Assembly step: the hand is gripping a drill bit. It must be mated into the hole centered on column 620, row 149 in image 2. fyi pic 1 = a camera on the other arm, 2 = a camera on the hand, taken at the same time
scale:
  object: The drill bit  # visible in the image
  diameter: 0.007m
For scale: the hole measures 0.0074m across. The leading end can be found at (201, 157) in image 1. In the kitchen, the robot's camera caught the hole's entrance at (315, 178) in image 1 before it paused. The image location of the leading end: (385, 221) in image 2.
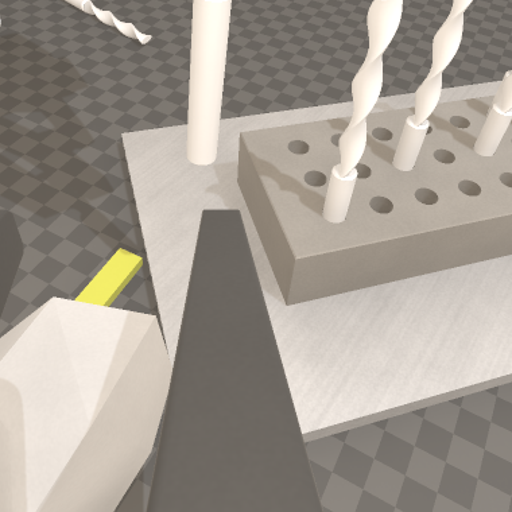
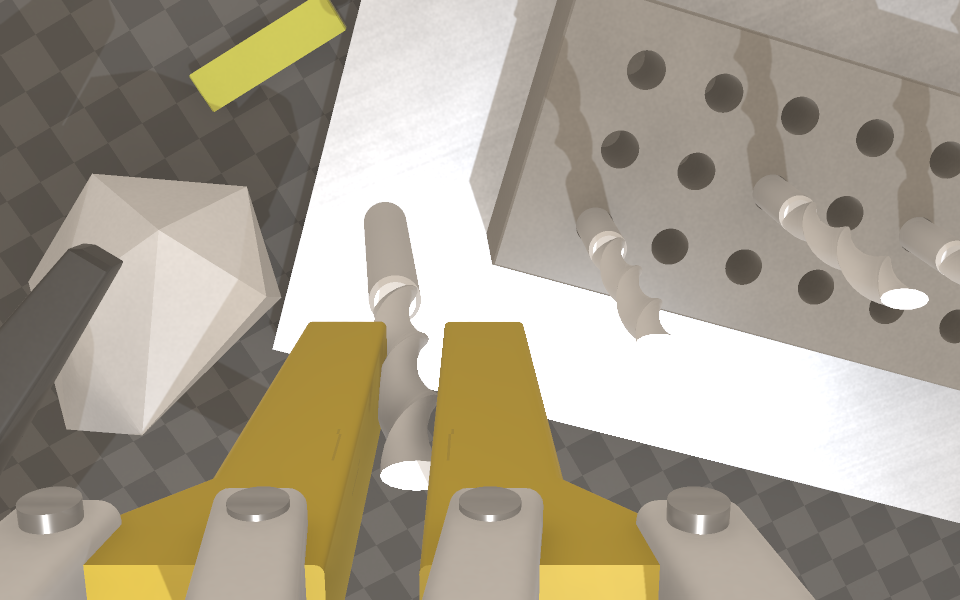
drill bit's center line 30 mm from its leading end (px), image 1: (209, 40)
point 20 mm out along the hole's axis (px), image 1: (325, 128)
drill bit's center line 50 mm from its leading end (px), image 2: (398, 328)
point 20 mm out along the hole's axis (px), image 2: (638, 171)
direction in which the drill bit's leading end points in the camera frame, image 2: [-0.11, -0.33, 0.94]
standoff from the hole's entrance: 32.2 mm
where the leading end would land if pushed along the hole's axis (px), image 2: (390, 179)
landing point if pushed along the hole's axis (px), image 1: (202, 244)

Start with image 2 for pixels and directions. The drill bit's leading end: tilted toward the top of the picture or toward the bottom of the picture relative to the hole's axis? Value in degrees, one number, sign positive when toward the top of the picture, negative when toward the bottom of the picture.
1

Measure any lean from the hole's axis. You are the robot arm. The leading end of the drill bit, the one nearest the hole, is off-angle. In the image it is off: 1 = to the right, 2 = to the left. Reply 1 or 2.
2

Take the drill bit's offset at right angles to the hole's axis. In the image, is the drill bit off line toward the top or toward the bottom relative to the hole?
Toward the bottom

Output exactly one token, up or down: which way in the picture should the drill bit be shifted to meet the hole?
up

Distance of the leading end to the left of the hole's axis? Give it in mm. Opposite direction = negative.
44.1

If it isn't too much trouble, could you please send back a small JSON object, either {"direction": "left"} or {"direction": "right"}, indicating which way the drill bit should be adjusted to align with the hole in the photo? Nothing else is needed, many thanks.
{"direction": "right"}
